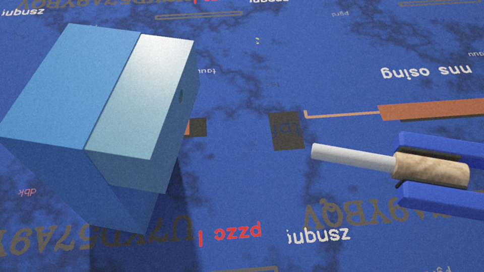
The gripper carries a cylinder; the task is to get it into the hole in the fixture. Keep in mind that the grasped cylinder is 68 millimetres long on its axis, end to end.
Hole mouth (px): (181, 96)
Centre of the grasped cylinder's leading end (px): (311, 150)
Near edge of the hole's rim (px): (179, 95)
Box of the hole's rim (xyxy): [179, 89, 183, 103]
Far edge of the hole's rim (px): (183, 97)
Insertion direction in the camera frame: [-0.98, -0.15, 0.09]
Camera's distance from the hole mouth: 20.2 cm
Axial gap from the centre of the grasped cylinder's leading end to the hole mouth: 74.3 mm
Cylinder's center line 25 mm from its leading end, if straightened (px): (363, 158)
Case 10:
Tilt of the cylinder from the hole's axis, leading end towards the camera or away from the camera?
Away
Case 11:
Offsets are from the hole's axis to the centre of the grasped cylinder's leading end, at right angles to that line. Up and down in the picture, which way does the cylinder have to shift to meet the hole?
Up
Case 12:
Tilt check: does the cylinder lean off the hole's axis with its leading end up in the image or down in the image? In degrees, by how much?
1° up
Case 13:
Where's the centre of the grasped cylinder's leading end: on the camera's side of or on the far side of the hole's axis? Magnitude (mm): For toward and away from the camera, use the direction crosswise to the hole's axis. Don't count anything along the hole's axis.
20.5 mm to the camera's side
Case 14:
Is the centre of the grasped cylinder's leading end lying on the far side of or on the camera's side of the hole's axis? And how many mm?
20.5 mm to the camera's side
